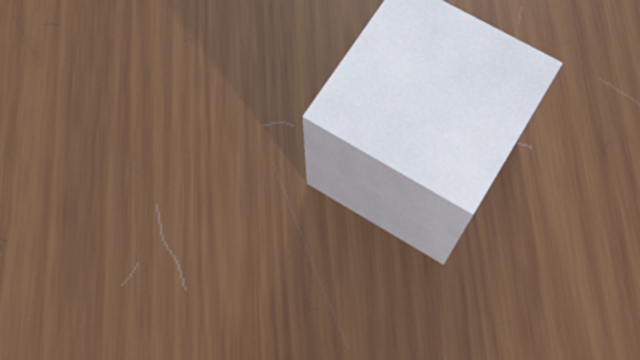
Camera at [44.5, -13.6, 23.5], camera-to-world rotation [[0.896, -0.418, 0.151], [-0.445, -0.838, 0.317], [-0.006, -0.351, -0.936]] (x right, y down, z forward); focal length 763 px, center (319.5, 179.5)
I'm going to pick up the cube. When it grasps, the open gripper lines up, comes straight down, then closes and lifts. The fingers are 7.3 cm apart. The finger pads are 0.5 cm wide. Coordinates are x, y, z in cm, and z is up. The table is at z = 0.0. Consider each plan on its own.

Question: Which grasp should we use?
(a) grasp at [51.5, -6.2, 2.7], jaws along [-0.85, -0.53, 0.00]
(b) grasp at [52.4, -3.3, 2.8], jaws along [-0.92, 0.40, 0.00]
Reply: (a)

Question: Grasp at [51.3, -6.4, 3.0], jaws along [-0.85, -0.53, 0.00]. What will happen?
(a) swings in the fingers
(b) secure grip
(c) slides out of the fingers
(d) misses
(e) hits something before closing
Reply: b

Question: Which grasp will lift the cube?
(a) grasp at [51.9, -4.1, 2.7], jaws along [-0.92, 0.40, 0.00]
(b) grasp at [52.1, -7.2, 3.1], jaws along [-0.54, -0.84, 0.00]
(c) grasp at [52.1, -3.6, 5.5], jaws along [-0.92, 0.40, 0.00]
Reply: (b)

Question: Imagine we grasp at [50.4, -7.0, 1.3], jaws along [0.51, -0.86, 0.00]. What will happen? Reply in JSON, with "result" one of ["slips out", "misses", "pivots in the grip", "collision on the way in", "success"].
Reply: {"result": "success"}

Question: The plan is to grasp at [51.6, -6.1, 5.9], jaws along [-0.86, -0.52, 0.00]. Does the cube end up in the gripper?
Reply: No

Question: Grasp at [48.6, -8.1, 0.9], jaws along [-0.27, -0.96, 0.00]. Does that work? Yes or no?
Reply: No

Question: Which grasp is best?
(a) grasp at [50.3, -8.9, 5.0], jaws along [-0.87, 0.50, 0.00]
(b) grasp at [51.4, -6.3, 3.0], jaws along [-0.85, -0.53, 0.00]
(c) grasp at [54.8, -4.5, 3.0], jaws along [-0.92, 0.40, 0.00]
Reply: (b)

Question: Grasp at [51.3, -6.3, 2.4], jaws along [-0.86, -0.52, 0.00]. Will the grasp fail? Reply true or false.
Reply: false
